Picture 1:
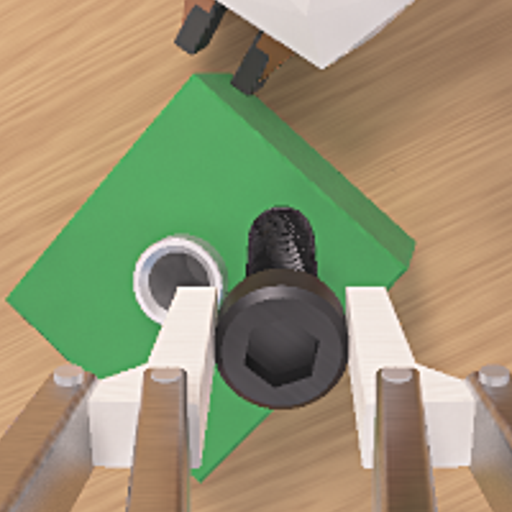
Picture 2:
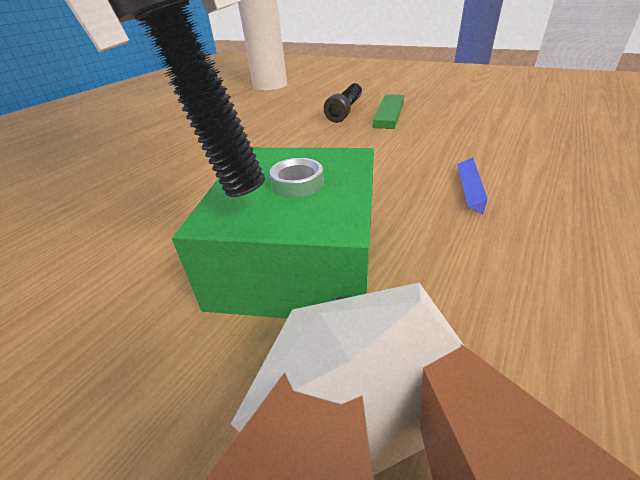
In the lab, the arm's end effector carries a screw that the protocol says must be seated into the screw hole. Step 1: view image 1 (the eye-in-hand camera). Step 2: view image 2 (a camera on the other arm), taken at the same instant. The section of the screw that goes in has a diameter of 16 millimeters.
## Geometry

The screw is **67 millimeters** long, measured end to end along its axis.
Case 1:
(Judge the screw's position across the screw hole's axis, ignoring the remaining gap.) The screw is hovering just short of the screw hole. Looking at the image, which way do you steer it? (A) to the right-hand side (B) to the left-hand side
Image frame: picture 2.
A
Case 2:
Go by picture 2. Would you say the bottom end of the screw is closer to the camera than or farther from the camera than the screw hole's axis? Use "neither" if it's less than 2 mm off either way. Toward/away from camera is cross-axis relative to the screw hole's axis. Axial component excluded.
Closer
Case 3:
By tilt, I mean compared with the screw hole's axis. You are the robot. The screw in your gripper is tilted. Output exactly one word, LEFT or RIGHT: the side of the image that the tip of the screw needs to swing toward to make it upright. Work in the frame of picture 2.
LEFT
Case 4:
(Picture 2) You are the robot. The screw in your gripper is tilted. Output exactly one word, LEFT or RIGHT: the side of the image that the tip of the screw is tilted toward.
RIGHT
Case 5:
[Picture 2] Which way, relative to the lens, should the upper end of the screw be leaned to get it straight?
Toward the lens
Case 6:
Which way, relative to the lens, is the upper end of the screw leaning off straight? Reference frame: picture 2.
Away from the lens
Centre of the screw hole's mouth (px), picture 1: [176, 284]
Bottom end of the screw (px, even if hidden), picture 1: [281, 236]
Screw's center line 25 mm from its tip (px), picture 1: [281, 272]
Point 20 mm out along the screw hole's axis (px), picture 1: [153, 301]
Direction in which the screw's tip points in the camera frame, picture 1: [0.00, -0.24, 0.97]
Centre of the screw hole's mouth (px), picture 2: [295, 169]
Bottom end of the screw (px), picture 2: [245, 186]
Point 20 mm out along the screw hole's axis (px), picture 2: [290, 123]
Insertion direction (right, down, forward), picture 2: [0.06, 0.78, 0.62]
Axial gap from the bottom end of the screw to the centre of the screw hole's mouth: 8 mm
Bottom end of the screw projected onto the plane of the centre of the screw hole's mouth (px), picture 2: [249, 204]
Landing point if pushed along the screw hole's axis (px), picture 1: [287, 231]
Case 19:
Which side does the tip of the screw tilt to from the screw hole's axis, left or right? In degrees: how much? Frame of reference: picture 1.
9.9 deg left
